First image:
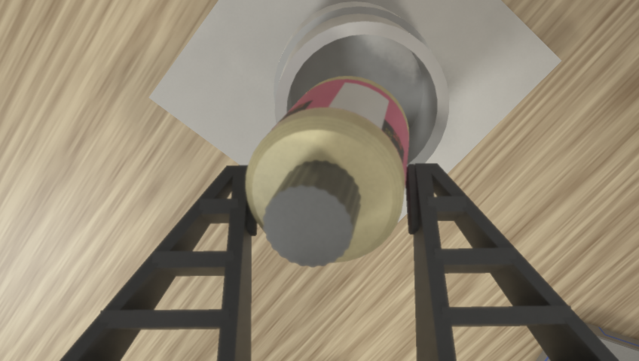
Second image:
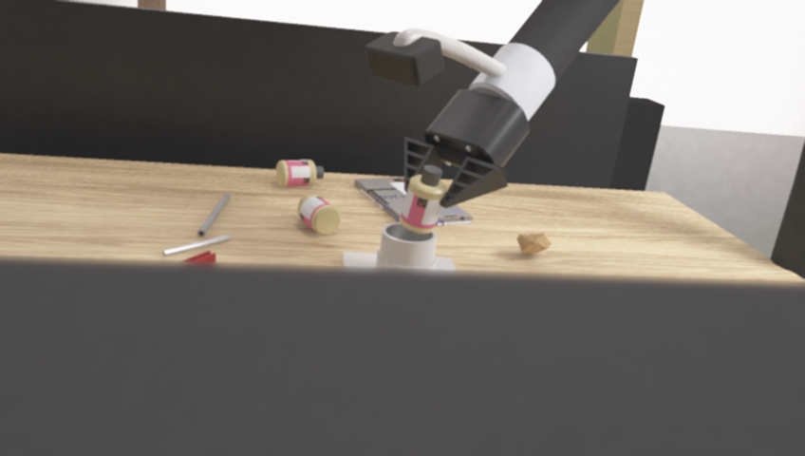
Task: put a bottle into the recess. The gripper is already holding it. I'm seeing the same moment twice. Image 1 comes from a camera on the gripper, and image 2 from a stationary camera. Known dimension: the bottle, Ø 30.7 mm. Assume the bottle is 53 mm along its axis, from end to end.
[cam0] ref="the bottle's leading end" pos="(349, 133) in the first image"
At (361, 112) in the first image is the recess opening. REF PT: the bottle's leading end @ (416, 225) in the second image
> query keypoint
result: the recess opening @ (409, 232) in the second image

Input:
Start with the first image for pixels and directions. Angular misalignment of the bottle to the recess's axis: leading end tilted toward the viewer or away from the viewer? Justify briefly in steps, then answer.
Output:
Leading end at (349, 133)
50 mm back along its center line: (310, 220)
If it were straight, that would be at (366, 223)
The difference has a component of 12.9 px toward the viewer
At about 5.2 px/mm, that's 12.9 / 5.2 = 2.5 mm
Its tail end leans asin(2.5 / 50) = 3° that way, so its leading end points away from the viewer
Final answer: Away

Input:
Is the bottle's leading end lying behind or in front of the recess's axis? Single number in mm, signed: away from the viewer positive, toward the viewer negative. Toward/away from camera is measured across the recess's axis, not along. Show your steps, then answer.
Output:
The first image: leading end at (349, 133), recess at (361, 112)
The second image: leading end at (416, 225), recess at (409, 232)
Let g be the gap along the axis, d the offset away from the first image's camera, and s the offset to the right in the first image
s ≈ -4.4 mm
In the first image it looks 4.3 mm out along the axis: 0.28 g + 0.96 d + 0.06 s = 4.3
In the second image it looks 6.4 mm out along the axis: 0.94 g + 0.32 d + 0.16 s = 6.4
Solving: g = 6.6 mm, d = 2.8 mm
Final answer: 2.8

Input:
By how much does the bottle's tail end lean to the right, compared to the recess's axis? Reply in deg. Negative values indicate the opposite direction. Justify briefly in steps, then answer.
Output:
Leading end at (349, 133)
50 mm back along its center line: (310, 220)
If it were straight, that would be at (366, 223)
The difference has a component of 53.2 px to the left
At about 5.83 px/mm, that's 53.2 / 5.83 = 9.1 mm
Its tail end leans asin(9.1 / 50) = 10° that way, so its leading end points to the right
Final answer: -10
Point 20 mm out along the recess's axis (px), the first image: (368, 134)
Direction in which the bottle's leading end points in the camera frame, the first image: [0.19, -0.38, 0.90]
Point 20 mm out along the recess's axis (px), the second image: (412, 210)
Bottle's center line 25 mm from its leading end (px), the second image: (424, 199)
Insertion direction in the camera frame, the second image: [-0.11, 0.93, 0.35]
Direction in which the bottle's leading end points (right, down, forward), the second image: [-0.24, 0.85, 0.46]
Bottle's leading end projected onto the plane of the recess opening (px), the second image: (415, 232)
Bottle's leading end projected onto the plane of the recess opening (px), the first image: (348, 125)

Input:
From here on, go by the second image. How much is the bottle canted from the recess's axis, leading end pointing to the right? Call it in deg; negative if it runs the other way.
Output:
-8

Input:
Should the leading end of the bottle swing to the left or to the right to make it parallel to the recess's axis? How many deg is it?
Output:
8° right

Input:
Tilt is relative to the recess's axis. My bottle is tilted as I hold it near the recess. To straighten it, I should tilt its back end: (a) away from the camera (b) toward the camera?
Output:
a

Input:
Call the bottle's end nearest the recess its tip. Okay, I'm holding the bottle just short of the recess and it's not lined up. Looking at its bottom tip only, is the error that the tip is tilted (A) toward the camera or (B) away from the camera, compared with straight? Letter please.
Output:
B

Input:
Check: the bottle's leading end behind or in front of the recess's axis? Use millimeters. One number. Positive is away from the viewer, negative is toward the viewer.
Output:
0.6

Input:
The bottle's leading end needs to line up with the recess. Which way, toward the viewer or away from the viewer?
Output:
Toward
